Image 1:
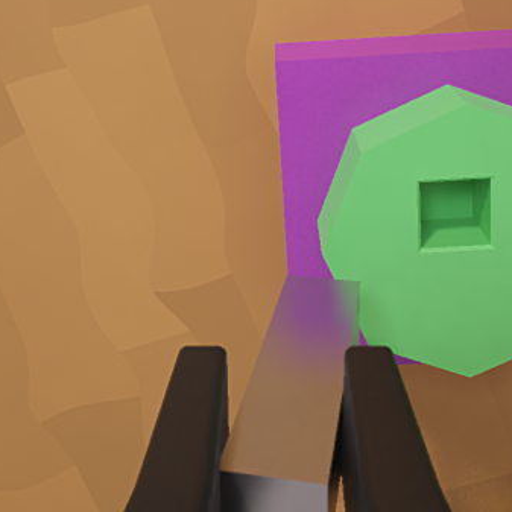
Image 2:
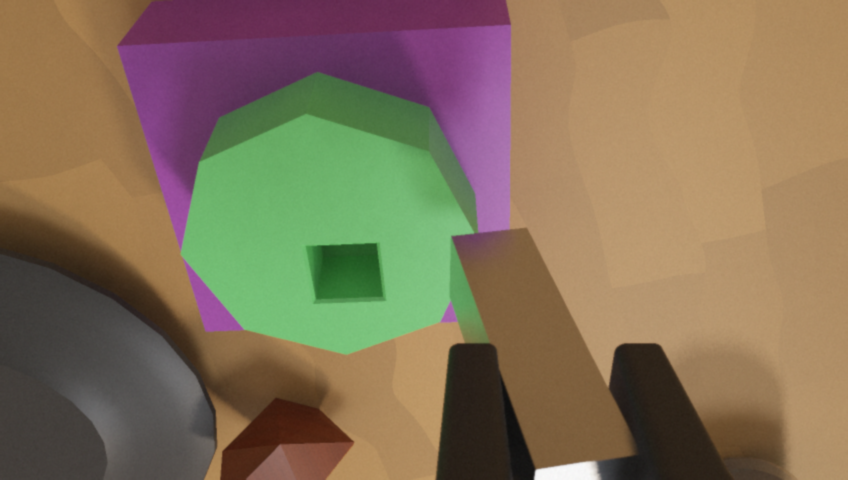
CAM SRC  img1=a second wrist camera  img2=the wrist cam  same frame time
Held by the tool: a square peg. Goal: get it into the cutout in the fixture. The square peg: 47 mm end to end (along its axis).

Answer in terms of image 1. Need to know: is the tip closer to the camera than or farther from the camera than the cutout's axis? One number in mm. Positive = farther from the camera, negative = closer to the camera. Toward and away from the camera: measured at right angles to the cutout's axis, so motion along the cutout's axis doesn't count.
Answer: 4
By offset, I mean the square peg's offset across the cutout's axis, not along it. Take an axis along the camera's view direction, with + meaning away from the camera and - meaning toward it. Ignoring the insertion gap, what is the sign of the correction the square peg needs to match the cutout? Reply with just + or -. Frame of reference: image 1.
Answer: -
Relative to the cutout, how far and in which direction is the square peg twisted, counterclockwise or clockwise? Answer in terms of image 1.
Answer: It's twisted 3° clockwise.
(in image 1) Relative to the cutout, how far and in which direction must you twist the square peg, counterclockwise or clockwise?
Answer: Twist it 3° counterclockwise.
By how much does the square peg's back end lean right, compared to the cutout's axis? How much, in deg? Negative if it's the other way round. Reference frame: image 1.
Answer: -11
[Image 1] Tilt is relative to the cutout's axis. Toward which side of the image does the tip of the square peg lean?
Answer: Right
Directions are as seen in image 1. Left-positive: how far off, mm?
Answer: 29 mm
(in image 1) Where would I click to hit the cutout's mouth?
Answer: (456, 215)
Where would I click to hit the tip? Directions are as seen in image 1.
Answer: (323, 311)
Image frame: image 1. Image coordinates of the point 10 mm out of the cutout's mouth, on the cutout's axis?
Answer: (469, 237)
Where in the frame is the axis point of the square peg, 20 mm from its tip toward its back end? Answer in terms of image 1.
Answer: (306, 380)
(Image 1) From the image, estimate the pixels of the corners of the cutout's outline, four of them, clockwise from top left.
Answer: (420, 183), (491, 179), (491, 246), (421, 250)
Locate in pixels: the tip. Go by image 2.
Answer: (487, 262)
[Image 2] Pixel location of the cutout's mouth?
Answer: (345, 273)
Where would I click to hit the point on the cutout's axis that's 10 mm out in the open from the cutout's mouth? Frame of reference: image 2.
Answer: (340, 309)
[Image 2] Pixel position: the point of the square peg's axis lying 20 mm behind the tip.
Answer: (520, 343)
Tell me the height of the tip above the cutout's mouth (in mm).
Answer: 12
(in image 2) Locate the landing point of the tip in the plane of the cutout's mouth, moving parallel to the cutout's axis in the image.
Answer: (483, 220)
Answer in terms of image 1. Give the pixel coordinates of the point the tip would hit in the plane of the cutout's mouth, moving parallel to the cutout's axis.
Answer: (318, 278)
